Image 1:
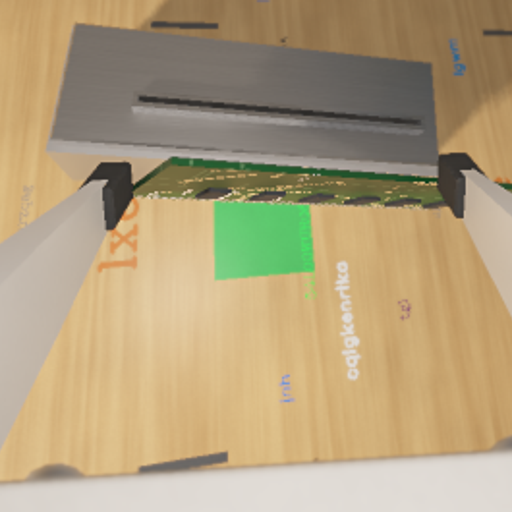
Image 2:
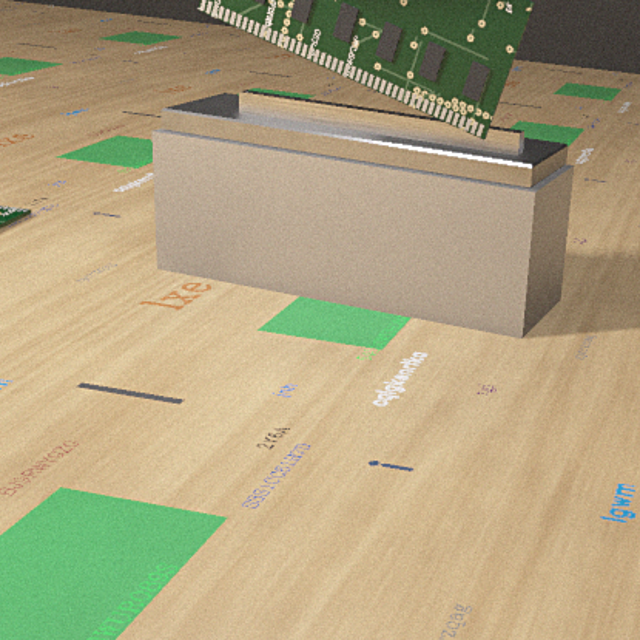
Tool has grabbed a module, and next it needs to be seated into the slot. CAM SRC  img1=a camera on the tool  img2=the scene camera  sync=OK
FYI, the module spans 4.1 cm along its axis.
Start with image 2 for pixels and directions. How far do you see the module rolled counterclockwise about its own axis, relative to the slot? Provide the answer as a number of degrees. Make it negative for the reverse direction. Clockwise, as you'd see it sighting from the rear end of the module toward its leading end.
3

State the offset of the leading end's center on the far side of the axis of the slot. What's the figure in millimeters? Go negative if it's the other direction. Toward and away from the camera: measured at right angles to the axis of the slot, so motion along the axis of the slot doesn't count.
-30

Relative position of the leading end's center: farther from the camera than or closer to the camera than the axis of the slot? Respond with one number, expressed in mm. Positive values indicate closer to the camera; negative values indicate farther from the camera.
30

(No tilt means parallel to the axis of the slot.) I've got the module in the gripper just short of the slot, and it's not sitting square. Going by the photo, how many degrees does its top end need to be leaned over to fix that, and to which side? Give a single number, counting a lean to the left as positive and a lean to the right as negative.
15°

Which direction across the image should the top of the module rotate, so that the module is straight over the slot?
Left

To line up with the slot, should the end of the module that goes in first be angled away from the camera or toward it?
toward

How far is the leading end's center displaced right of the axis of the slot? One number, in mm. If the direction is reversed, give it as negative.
-12

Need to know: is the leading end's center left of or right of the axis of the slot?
left
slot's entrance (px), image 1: (287, 111)
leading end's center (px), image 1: (298, 201)
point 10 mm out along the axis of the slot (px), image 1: (293, 101)
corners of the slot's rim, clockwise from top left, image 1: (144, 96), (415, 119), (416, 125), (144, 102)
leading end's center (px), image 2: (340, 74)
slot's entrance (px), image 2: (378, 110)
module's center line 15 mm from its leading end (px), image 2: (355, 25)
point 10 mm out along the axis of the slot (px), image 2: (379, 79)
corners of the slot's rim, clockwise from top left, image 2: (250, 92), (253, 91), (512, 130), (510, 131)
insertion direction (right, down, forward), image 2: [-0.09, 0.91, 0.40]
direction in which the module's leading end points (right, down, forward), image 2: [-0.35, 0.82, 0.45]
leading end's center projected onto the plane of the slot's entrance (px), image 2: (339, 126)
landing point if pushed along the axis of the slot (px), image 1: (288, 209)
